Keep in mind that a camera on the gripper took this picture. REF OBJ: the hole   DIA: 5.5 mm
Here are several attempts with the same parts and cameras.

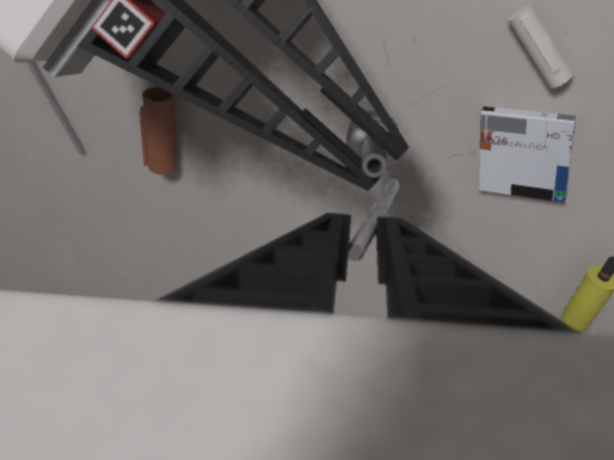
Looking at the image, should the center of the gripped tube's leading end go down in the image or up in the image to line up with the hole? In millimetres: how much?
Up, 6 mm
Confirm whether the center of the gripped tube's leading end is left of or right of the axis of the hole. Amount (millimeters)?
Right, 7 mm
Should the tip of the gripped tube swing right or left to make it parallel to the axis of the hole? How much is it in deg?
Left, 9 degrees
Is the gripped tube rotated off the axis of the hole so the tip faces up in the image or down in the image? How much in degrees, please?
Down, 1 degree
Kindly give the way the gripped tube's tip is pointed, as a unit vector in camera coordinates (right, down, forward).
[0.20, -0.26, 0.94]

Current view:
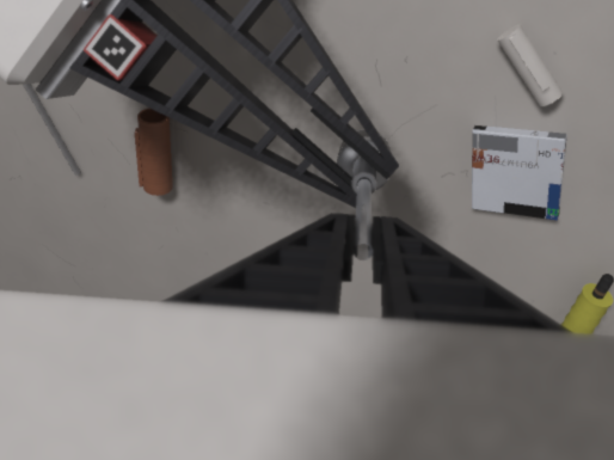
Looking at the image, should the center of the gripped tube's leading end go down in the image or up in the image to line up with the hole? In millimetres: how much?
0 mm
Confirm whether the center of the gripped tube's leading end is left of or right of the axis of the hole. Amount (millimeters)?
0 mm
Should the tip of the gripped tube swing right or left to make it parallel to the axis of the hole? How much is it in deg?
0 degrees
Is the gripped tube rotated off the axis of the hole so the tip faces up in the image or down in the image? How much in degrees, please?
0 degrees
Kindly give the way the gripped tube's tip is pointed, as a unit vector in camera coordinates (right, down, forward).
[0.04, -0.26, 0.97]

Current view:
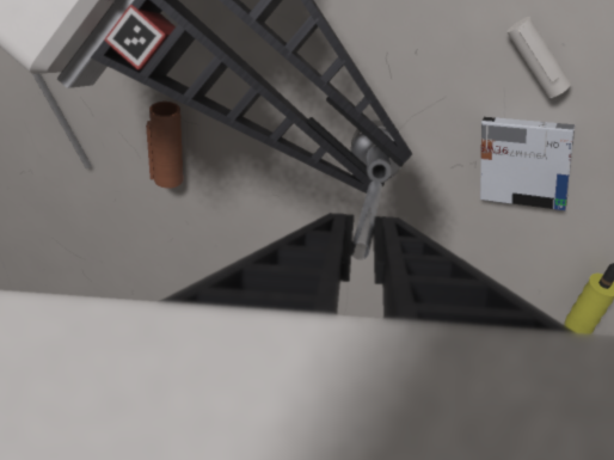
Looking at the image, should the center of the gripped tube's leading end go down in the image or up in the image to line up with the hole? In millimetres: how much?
Up, 4 mm
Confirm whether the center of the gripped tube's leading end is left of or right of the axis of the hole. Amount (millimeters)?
Left, 1 mm
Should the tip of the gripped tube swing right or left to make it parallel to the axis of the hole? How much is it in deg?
Left, 4 degrees
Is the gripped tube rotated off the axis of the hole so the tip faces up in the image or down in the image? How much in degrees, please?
Down, 1 degree
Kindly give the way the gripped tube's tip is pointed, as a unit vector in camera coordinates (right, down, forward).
[0.10, -0.25, 0.96]

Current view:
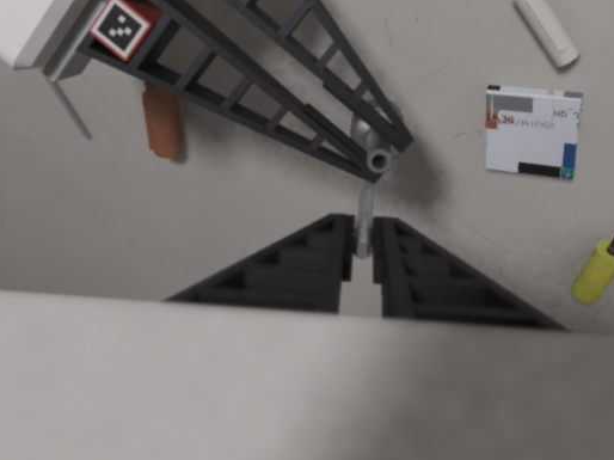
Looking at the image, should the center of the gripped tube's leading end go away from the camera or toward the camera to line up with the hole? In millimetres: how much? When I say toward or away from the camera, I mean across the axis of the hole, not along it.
Toward, 9 mm
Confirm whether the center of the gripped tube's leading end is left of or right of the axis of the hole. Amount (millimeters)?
Left, 5 mm
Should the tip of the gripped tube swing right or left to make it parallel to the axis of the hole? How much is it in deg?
0 degrees
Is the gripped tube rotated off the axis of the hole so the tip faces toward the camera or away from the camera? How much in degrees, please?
Away, 7 degrees
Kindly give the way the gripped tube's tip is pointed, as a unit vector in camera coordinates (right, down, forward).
[0.05, -0.24, 0.97]

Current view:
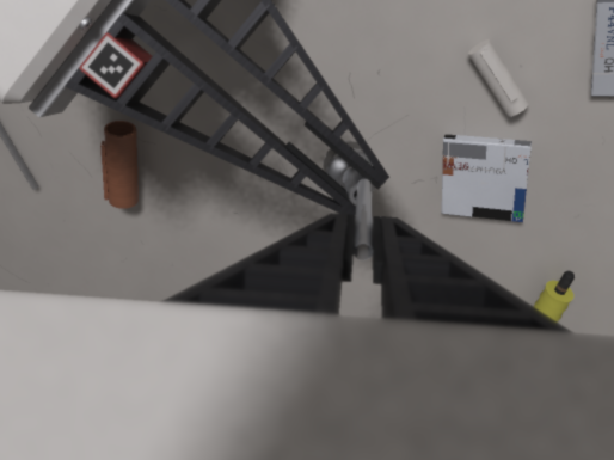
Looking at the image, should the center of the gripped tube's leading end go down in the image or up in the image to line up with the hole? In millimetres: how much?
Down, 6 mm
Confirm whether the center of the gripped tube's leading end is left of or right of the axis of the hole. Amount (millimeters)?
0 mm
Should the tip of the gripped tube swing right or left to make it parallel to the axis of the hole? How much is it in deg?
Left, 6 degrees
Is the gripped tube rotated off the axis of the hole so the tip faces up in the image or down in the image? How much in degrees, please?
0 degrees
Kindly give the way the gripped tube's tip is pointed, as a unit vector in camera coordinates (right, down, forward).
[0.04, -0.26, 0.97]

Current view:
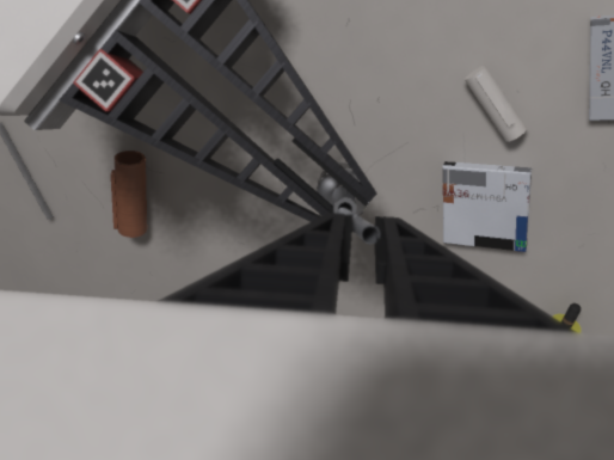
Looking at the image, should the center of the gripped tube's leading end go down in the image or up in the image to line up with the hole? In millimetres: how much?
0 mm
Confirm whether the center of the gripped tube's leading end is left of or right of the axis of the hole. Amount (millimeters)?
Left, 1 mm
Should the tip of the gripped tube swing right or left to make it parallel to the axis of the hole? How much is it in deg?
Right, 4 degrees
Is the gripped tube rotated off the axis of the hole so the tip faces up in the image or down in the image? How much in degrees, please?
Down, 6 degrees
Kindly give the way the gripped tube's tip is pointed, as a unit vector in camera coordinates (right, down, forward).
[-0.09, -0.06, 0.99]

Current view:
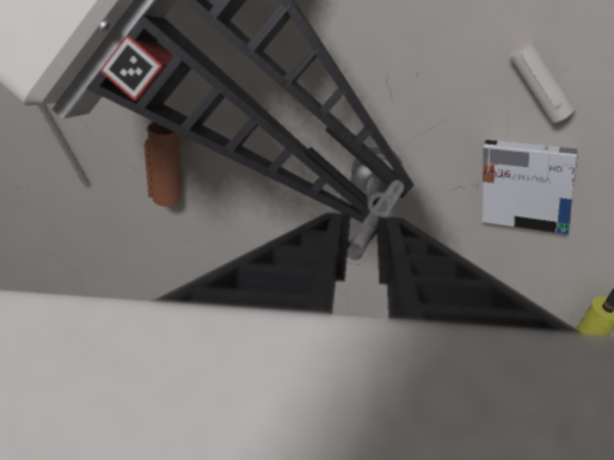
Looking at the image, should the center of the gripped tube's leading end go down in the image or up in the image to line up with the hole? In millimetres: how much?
Down, 7 mm
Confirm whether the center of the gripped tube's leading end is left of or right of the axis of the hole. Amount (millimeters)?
Right, 6 mm
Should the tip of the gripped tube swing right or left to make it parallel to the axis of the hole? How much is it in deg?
Left, 11 degrees
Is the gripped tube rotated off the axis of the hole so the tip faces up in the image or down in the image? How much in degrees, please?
0 degrees
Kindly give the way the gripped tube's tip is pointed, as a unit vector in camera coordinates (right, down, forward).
[0.22, -0.25, 0.94]

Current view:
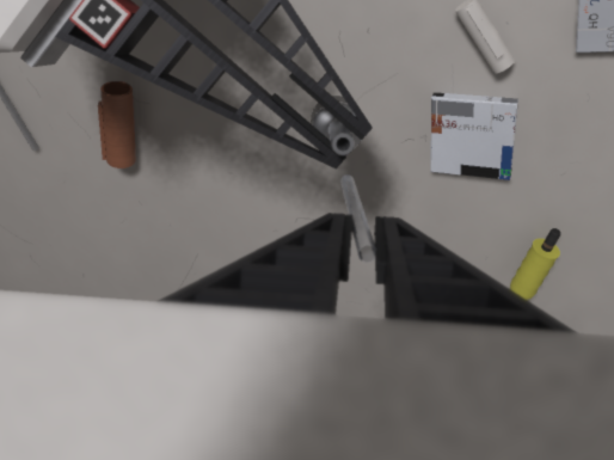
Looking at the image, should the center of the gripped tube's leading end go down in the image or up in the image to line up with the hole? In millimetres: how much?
Up, 9 mm
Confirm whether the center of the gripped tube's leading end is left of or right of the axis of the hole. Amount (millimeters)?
0 mm
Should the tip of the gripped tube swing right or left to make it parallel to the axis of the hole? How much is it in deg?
0 degrees
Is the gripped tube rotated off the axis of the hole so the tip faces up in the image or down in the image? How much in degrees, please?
0 degrees
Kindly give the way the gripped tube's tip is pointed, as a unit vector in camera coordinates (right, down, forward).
[-0.06, -0.28, 0.96]
